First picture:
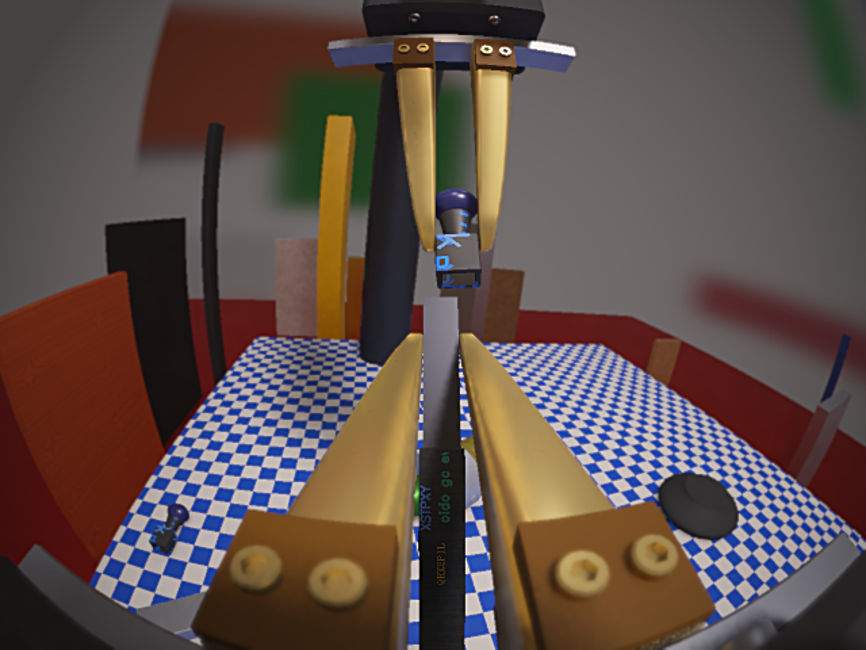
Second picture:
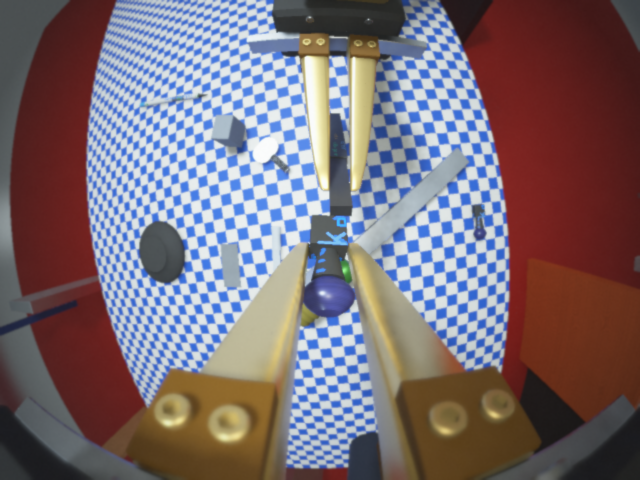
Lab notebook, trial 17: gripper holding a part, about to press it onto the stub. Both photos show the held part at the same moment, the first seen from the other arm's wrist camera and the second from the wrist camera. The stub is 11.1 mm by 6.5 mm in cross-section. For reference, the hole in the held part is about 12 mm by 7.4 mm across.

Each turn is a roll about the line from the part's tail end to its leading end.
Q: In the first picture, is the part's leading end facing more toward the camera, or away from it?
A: Toward
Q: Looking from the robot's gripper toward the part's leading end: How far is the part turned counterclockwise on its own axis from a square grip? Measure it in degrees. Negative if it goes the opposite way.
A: -5
